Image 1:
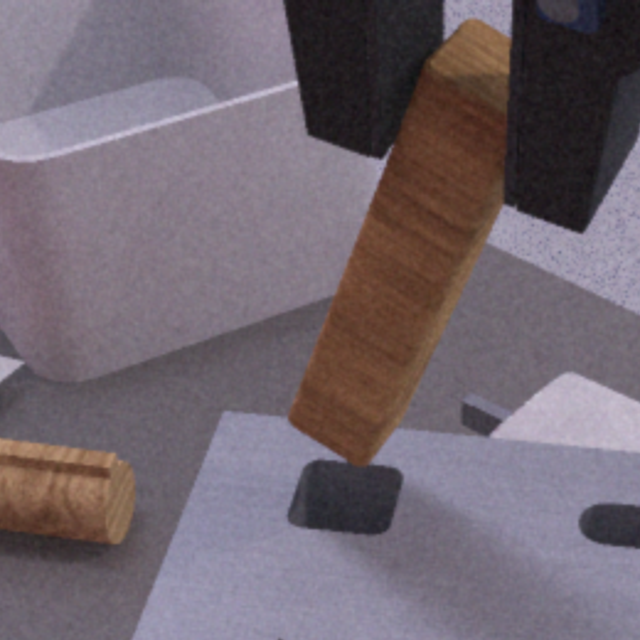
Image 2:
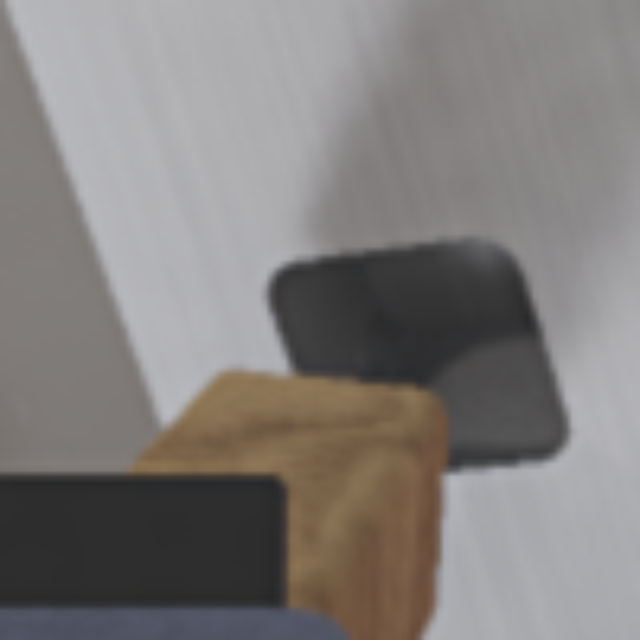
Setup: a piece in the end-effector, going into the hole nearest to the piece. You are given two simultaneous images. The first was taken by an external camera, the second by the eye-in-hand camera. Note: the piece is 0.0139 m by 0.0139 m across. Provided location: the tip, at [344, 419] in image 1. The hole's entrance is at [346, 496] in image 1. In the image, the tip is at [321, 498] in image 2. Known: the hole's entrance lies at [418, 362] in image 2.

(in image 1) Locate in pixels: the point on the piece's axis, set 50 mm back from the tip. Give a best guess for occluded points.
[449, 177]
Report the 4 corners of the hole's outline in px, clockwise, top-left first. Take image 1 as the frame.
[306, 457], [406, 467], [387, 537], [283, 526]
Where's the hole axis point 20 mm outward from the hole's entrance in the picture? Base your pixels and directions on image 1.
[339, 392]
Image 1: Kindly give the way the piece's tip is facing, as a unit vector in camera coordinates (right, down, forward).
[-0.33, 0.54, 0.78]
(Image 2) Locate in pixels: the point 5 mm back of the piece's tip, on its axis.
[304, 523]
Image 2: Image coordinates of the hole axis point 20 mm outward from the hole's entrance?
[344, 575]
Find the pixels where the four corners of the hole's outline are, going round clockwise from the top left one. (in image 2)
[253, 265], [511, 231], [582, 458], [330, 485]
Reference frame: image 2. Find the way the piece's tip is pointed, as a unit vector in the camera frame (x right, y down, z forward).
[0.22, -0.09, 0.97]
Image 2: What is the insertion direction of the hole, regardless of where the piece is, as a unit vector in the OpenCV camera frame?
[0.25, -0.44, 0.86]
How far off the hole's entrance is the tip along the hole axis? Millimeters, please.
12 mm
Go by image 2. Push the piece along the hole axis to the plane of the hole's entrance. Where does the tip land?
[368, 371]
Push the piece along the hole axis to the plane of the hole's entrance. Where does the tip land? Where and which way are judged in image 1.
[348, 482]
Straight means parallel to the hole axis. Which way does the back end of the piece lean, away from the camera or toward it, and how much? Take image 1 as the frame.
Toward the camera, 12 degrees.
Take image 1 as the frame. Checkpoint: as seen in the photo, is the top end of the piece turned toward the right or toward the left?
right
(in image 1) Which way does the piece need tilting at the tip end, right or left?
Right
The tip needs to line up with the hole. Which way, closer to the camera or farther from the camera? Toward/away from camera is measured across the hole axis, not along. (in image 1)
closer
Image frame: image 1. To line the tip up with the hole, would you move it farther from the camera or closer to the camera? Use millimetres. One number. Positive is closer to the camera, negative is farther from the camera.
+3
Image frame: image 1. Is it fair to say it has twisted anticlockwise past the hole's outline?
No
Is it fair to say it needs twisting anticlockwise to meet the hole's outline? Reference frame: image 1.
Yes
